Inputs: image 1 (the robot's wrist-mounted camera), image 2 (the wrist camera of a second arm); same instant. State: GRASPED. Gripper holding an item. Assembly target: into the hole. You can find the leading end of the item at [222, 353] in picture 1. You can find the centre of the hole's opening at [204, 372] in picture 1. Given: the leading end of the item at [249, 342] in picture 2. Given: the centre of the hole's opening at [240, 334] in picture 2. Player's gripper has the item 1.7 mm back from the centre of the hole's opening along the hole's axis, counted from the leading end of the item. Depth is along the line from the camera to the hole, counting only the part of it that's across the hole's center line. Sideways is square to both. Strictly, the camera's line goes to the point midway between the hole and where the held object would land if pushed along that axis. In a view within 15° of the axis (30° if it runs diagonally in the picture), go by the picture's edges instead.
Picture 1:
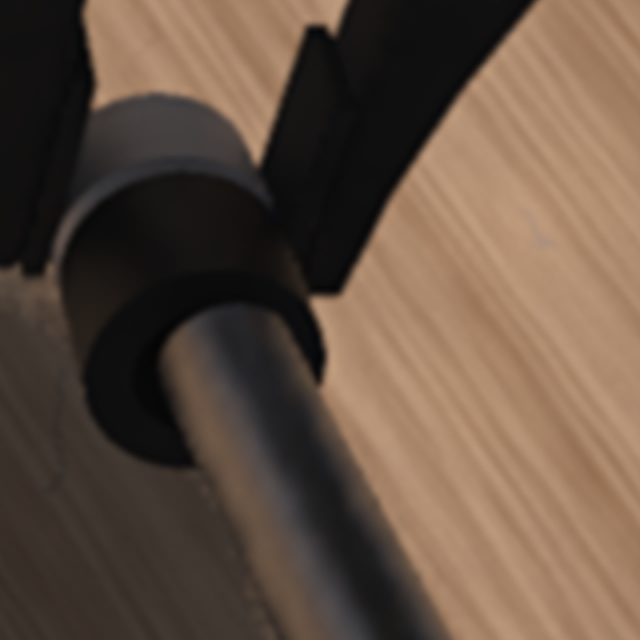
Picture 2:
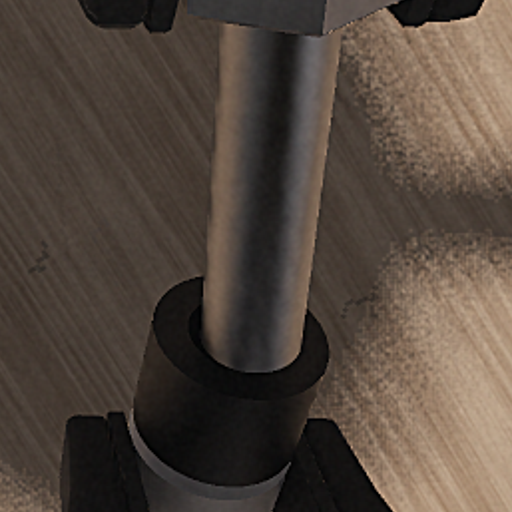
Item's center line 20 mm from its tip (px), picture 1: [336, 584]
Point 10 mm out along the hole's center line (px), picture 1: [236, 472]
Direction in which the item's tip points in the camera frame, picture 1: [-0.16, -0.61, 0.77]
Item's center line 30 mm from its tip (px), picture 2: [279, 30]
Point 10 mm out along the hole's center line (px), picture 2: [265, 248]
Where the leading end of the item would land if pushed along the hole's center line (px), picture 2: [245, 356]
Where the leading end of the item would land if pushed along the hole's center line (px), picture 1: [216, 337]

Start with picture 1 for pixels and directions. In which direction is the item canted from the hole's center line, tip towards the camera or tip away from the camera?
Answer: Towards

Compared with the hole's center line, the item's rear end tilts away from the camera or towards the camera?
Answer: Away

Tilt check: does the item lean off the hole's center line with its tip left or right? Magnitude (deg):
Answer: Left, 5°

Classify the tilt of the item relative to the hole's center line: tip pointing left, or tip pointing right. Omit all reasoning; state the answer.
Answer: Left

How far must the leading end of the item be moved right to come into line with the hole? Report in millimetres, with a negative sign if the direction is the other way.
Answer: -1

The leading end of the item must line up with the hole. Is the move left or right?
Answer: Left

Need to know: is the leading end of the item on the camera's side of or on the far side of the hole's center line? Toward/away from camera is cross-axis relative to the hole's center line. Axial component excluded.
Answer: Camera's side

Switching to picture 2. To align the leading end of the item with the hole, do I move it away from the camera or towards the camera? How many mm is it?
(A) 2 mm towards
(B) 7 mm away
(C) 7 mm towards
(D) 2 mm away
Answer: D
